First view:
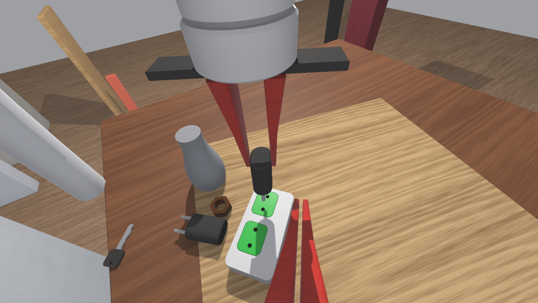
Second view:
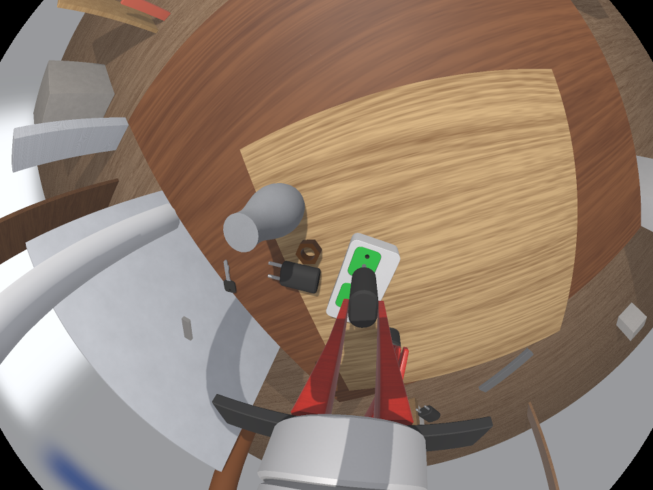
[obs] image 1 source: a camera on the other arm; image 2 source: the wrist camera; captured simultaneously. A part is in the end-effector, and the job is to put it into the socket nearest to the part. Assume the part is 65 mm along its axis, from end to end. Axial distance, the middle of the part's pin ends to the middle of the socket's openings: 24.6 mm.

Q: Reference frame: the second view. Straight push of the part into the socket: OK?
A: No. Tilt the part's back end 5° to the far side, pivoting on its tip. Twist it 17° clockwise, as seen from its back end. Then guide it straight in.

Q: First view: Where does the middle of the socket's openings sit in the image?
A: (265, 202)

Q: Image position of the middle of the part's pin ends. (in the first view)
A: (263, 193)

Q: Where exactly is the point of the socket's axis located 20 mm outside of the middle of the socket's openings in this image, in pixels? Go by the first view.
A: (264, 195)

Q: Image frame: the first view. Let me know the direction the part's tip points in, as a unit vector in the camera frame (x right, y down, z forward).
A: [0.03, 0.72, 0.69]

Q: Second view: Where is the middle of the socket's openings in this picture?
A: (364, 264)

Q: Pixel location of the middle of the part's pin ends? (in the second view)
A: (363, 274)

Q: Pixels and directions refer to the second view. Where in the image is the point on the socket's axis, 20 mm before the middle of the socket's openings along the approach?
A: (363, 272)

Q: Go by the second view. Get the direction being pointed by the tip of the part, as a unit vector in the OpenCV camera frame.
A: [0.15, -0.29, 0.95]

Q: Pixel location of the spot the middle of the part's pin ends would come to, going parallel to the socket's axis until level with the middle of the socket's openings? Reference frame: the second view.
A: (364, 264)

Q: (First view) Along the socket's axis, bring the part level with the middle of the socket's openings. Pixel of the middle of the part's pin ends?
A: (265, 202)
